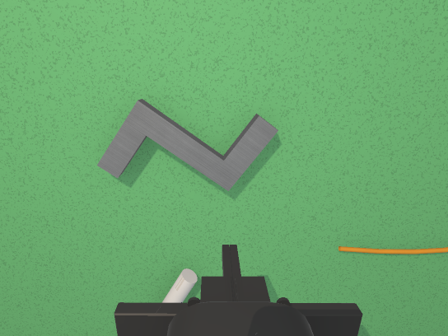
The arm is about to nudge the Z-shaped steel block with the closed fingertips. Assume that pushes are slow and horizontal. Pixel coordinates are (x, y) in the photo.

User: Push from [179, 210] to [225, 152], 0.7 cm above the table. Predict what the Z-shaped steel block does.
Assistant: It slides, and turns counterclockwise by about 25° (seen from above).
